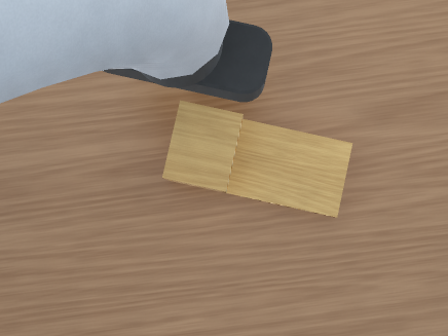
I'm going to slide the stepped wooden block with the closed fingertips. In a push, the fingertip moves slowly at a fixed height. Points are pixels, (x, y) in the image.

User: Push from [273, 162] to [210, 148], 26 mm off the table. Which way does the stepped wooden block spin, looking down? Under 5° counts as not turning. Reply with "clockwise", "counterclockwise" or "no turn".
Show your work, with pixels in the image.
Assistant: In the image, it goes mostly left.
The center of mass is at [238, 156].
The push's line passes through the center of mass.
Pushing left, through the center of mass, slides it with almost no turn.
Answer: no turn
